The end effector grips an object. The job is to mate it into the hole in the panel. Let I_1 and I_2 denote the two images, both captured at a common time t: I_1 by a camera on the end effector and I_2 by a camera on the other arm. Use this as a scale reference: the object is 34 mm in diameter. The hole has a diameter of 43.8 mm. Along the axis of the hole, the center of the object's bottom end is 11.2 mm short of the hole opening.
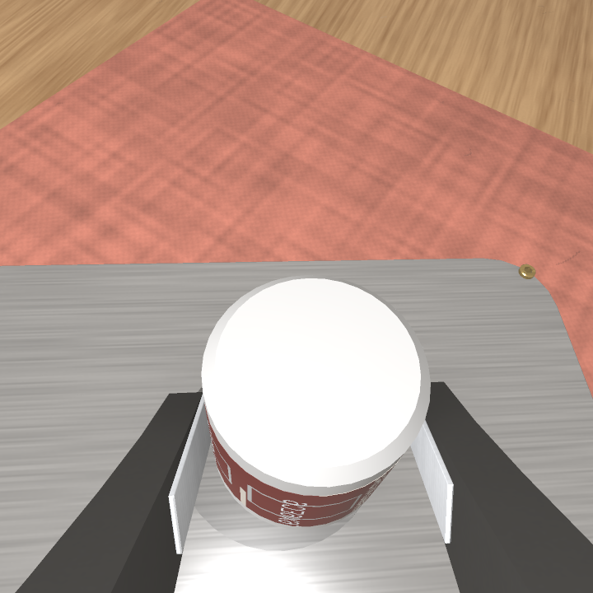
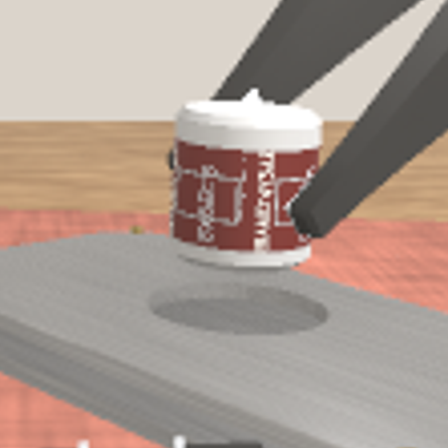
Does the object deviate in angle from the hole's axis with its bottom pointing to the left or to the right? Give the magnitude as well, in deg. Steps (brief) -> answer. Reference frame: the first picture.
Bottom at (299, 440)
30 mm back along its center line: (314, 378)
If it were straight, that would be at (315, 379)
The difference has a component of 0.3 px to the left
At about 6.52 px/mm, that's 0.3 / 6.52 = 0.0 mm
Its upper end leans asin(0.0 / 30) = 0° that way
Final answer: 0°

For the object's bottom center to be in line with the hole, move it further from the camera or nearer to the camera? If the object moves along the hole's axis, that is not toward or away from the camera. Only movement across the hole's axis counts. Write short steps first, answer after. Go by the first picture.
The first picture: bottom at (299, 440), hole at (278, 442)
The second picture: bottom at (238, 256), hole at (236, 306)
Let g be the gap along the axis, d the offset away from the first picture's camera, and s the offset to the right in the first picture
s ≈ 4.2 mm
In the first picture it looks 0.9 mm out along the axis: 0.3 g + 0.95 d - 0.05 s = 0.9
In the second picture it looks 12.1 mm out along the axis: 0.96 g - 0.15 d + 0.23 s = 12.1
Solving: g = 11.2 mm, d = -2.4 mm
Final answer: Further
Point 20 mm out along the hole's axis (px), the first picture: (283, 409)
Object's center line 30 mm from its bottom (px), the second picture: (247, 132)
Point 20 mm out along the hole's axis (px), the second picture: (242, 225)
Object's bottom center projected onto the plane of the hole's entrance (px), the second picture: (235, 301)
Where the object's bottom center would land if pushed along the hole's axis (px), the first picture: (295, 456)
